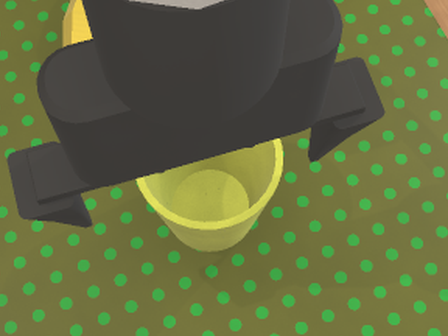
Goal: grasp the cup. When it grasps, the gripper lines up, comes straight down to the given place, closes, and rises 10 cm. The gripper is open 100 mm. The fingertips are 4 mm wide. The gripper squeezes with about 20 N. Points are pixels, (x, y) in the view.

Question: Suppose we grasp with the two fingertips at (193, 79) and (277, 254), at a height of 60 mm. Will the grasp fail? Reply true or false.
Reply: false
